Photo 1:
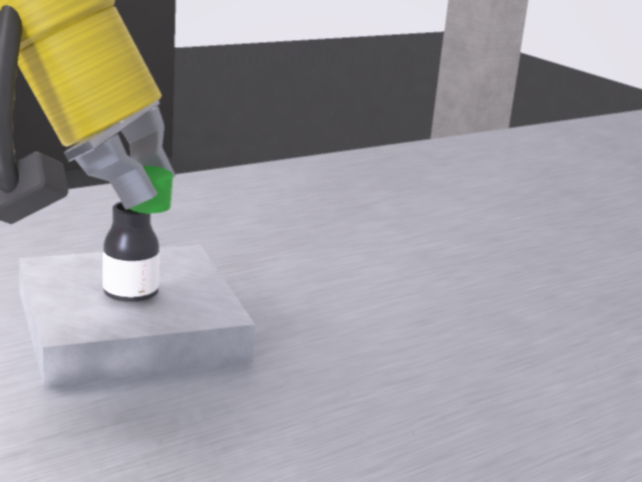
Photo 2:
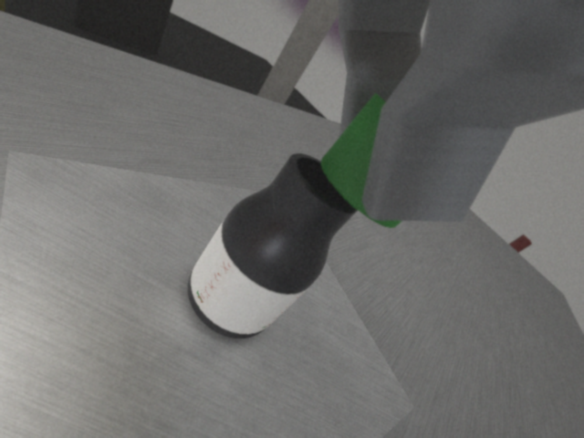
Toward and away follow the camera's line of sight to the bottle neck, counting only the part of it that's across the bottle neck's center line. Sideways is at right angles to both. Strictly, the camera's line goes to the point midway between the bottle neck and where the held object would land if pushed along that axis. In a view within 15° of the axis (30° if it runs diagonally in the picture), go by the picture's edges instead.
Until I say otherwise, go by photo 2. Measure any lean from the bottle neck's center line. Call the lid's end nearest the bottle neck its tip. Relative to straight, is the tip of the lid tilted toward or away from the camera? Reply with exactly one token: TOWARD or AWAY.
TOWARD
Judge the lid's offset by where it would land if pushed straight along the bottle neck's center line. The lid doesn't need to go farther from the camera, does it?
No, it doesn't.
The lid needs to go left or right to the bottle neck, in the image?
Left
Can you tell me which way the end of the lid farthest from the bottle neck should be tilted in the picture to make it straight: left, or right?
Left
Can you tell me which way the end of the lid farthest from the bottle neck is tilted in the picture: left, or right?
Right
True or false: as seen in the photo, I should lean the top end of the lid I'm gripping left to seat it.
True
